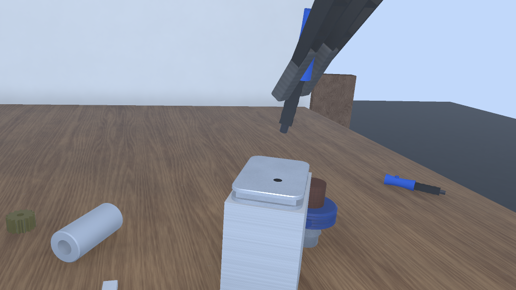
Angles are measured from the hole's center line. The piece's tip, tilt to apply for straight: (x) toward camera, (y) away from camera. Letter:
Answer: x
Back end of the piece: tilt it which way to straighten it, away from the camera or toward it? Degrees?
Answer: Away from the camera, 11°
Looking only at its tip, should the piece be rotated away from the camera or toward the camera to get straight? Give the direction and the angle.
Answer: Toward the camera, 11°
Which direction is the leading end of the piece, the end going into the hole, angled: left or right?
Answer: left
